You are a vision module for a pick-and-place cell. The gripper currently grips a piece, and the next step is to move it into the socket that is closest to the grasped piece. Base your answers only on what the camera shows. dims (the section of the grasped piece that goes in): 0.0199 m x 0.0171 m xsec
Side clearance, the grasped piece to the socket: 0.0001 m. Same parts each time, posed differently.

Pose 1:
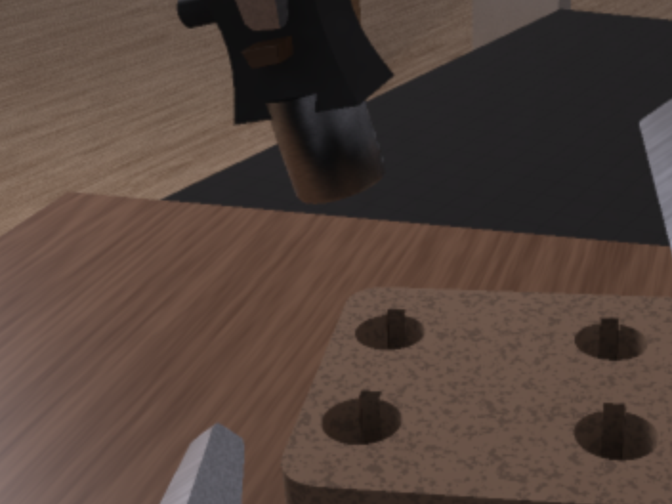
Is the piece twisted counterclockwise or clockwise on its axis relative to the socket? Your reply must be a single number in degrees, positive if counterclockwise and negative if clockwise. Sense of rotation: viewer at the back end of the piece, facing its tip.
-15
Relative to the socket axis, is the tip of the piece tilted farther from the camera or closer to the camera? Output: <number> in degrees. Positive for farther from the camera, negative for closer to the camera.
-3

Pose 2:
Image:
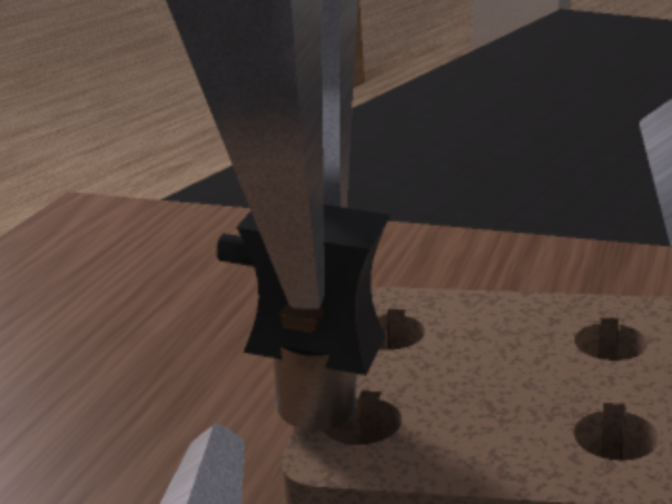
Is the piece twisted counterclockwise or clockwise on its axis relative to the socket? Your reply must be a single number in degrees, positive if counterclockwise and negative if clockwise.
-6
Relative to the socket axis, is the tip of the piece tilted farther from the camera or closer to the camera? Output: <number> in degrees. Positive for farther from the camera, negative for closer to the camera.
3

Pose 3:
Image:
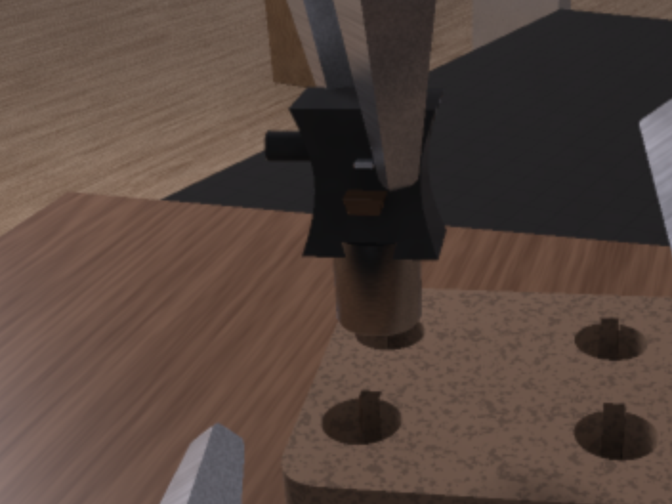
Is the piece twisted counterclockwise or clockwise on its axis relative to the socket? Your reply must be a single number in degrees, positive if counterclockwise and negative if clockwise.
0
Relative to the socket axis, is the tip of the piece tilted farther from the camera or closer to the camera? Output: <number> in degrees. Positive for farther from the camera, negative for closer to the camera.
-2
